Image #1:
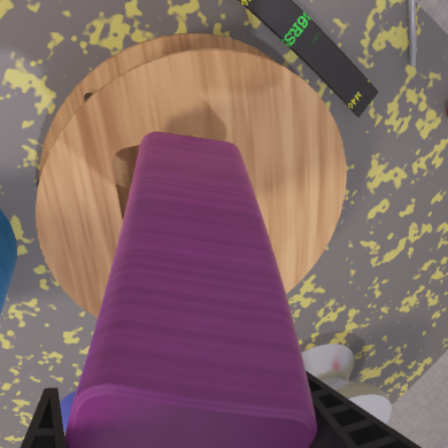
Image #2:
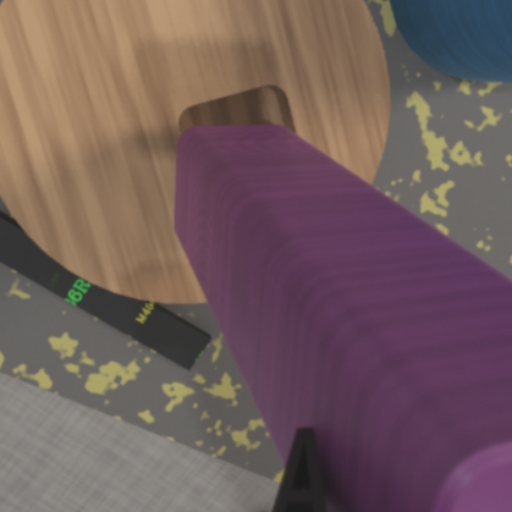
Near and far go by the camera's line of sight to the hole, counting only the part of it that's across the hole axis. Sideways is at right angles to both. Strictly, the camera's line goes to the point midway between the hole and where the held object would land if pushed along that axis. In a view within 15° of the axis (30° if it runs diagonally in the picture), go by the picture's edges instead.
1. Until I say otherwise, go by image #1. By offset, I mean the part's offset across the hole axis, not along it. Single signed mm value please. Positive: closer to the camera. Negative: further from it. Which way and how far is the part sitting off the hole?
4.7
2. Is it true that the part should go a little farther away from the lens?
Yes
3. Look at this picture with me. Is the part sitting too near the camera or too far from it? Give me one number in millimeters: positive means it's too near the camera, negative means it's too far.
+4.7 mm
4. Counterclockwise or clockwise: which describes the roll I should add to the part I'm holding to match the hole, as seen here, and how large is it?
Counterclockwise, 17°.
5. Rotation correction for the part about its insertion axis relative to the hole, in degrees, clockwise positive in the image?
-17
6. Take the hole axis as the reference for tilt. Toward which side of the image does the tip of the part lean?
Right
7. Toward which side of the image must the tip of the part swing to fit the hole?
Left
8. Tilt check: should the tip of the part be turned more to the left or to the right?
left
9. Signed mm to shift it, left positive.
8.0 mm
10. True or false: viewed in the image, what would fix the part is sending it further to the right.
False
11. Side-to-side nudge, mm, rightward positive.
-8.0 mm
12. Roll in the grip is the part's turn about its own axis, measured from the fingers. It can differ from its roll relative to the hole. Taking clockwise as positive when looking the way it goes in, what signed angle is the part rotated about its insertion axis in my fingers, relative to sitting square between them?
5°
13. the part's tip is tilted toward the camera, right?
no
